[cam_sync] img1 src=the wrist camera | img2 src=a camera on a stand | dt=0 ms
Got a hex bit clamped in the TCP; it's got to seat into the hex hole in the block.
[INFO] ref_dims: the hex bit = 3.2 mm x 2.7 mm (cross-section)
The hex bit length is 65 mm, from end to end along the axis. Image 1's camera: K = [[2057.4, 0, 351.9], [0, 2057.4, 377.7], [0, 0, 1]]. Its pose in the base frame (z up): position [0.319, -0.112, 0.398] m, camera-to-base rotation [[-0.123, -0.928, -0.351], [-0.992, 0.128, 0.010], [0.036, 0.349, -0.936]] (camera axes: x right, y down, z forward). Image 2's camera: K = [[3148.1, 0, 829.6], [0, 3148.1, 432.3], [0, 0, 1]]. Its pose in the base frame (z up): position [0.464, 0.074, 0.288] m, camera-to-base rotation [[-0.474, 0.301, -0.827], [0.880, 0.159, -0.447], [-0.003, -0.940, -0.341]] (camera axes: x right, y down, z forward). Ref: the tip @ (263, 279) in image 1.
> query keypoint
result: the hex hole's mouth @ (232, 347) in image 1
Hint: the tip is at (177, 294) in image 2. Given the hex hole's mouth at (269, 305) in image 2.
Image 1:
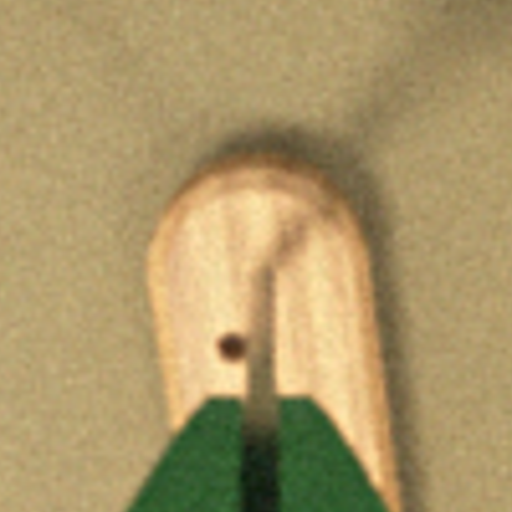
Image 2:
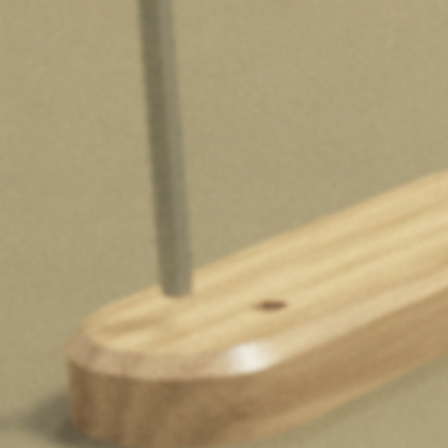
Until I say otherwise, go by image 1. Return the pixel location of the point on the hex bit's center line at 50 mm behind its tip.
(259, 480)
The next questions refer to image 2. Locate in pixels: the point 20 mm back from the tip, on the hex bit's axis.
(160, 72)
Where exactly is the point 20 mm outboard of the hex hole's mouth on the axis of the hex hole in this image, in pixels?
(255, 88)
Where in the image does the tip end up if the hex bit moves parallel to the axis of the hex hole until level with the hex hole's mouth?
(179, 322)
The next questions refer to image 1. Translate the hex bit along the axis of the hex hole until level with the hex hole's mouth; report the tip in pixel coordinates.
(263, 271)
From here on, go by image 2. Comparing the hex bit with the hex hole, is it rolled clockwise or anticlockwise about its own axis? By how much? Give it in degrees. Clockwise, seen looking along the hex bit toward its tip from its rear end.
Unclear from this view: somewhere between 14 degrees clockwise and 26 degrees anticlockwise. A closer look or another angle would help.
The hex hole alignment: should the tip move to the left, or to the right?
right
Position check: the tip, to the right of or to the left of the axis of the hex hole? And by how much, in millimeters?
left, 8.0 mm
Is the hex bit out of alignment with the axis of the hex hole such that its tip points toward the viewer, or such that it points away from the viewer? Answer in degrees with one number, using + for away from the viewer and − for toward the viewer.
0
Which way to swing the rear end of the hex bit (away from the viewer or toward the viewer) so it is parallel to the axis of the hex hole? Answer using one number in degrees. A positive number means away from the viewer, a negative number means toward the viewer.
0
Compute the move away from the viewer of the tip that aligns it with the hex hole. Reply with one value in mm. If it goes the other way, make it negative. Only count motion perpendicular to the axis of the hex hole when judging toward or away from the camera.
3.2
